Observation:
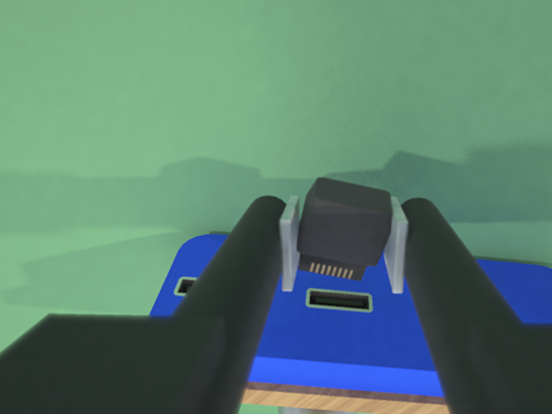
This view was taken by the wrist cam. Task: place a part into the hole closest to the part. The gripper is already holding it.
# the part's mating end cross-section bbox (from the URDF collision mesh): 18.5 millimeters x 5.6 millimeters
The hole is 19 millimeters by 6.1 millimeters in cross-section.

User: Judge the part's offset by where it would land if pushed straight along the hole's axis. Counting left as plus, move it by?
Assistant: -4 mm
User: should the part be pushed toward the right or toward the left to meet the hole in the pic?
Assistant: toward the right
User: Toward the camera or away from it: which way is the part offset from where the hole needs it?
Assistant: Toward
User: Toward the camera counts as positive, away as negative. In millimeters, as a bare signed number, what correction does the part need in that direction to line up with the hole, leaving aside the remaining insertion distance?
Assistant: -2
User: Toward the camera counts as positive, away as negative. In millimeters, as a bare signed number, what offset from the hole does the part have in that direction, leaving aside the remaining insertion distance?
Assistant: 2
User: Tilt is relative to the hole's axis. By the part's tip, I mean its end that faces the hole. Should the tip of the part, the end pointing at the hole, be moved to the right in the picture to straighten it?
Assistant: Yes
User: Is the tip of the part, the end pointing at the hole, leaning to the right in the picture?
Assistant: No
